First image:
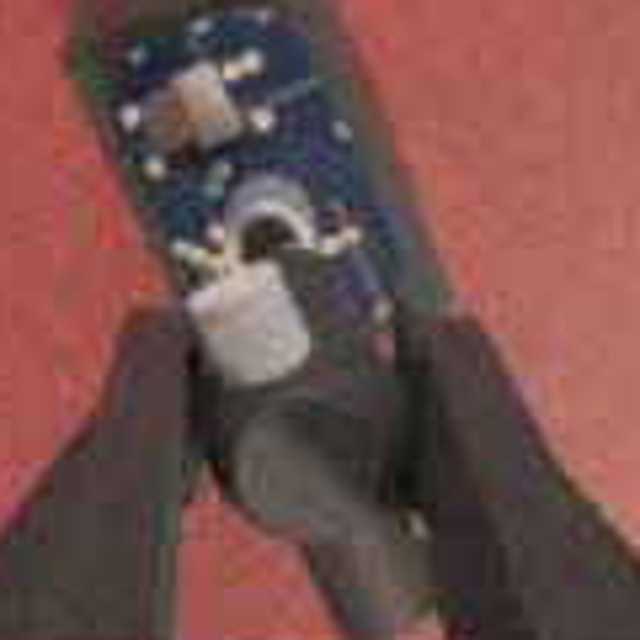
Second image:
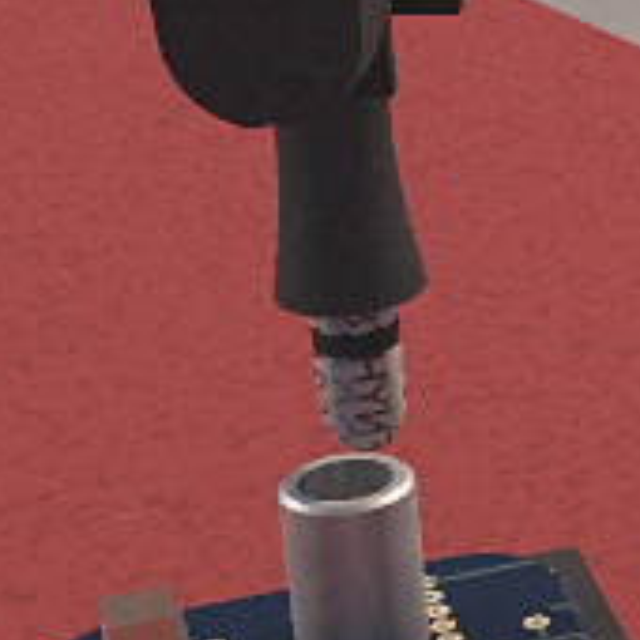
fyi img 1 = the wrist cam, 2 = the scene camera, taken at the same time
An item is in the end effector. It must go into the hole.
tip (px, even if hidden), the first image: (290, 265)
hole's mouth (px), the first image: (269, 249)
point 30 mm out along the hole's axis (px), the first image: (273, 349)
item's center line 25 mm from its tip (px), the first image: (297, 348)
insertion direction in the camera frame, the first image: [0.02, -0.16, 0.99]
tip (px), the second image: (367, 440)
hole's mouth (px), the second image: (346, 479)
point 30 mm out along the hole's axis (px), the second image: (300, 55)
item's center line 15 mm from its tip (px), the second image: (344, 233)
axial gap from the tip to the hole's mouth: 2 mm
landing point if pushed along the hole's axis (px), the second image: (370, 466)
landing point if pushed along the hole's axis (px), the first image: (290, 260)
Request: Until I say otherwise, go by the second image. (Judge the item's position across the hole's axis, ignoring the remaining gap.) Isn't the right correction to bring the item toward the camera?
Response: Yes
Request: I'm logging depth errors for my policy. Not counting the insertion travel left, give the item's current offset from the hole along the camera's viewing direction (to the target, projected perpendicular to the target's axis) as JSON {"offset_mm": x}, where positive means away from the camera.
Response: {"offset_mm": 2}
